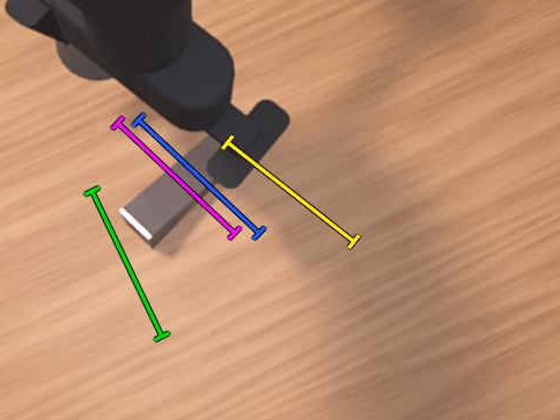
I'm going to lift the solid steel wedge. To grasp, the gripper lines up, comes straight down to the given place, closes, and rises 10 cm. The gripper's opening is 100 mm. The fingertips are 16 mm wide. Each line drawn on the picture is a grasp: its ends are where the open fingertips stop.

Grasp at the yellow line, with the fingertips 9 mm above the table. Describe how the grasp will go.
A finger hits the solid steel wedge on the way in.
